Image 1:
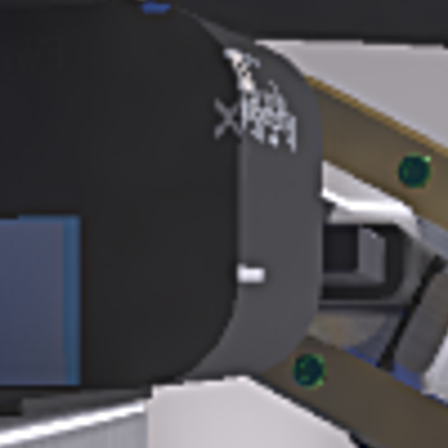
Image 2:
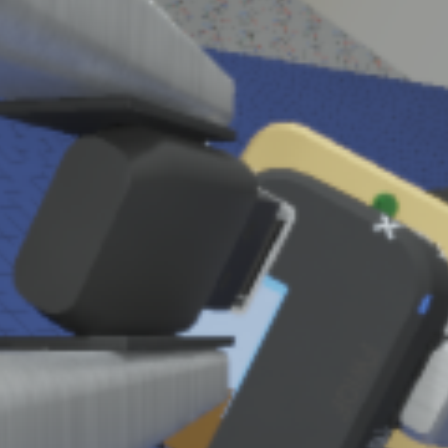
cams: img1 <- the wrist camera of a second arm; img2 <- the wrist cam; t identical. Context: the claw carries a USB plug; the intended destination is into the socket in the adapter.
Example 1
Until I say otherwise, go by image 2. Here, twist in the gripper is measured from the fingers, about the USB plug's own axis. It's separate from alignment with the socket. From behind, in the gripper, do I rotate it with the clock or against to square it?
against
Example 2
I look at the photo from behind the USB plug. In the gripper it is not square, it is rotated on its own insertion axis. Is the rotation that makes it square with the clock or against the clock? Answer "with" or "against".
against
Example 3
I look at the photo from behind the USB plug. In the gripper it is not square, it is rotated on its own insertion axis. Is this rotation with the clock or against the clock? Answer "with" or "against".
with
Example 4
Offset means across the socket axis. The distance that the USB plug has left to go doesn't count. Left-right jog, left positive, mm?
5.2 mm
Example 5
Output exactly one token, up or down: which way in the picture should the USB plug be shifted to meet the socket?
up
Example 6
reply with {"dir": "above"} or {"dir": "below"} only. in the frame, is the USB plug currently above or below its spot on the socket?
{"dir": "below"}
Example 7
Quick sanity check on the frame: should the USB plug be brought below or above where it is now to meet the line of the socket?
Above
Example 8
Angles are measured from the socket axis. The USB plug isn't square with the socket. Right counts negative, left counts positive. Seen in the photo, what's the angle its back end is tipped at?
5°
